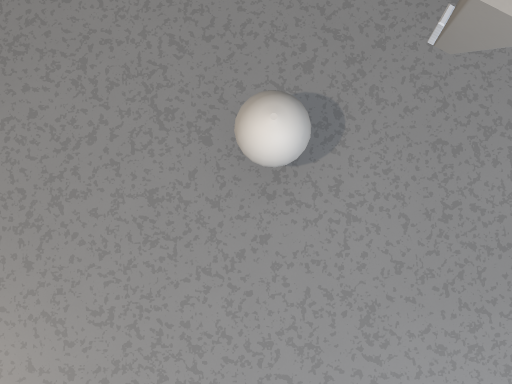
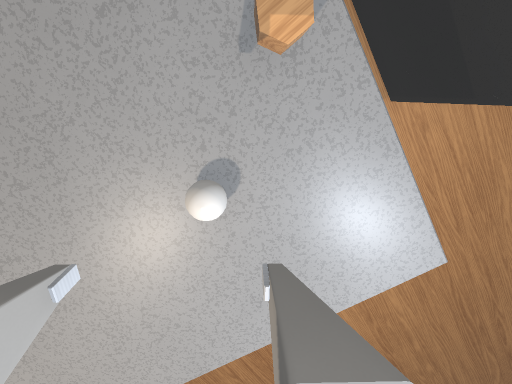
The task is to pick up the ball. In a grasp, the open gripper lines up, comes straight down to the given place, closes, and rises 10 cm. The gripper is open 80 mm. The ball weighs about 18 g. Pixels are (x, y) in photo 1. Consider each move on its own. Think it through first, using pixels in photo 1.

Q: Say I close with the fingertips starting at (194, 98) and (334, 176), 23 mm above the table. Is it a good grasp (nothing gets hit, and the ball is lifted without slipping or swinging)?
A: Way in: clear.
The fingers overlap it by 16 mm from their tips.
Width at the pads: 36 mm
Once gripped, the pads press on it about 15° from head-on.
Weight: about 18 g
Center of mass: (272, 128), 7 mm horizontally from the middle of where it's gripped
The pads can hold that.
Answer: Yes.

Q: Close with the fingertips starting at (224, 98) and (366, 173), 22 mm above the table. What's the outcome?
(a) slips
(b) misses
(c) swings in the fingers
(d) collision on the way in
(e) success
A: Way in: clear.
The fingers overlap it by 16 mm from their tips.
Width at the pads: 37 mm
Once gripped, the pads press on it about 10° from head-on.
Weight: about 18 g
Center of mass: (272, 128), 1 mm horizontally from the middle of where it's gripped
The pads can hold that.
Answer: e

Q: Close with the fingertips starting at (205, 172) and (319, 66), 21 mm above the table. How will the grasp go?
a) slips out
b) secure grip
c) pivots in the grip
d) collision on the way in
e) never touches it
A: Way in: clear.
The fingers overlap it by 17 mm from their tips.
Width at the pads: 37 mm
Once gripped, the pads press on it about 15° from head-on.
Weight: about 18 g
Center of mass: (272, 128), 7 mm horizontally from the middle of where it's gripped
The pads can hold that.
Answer: b
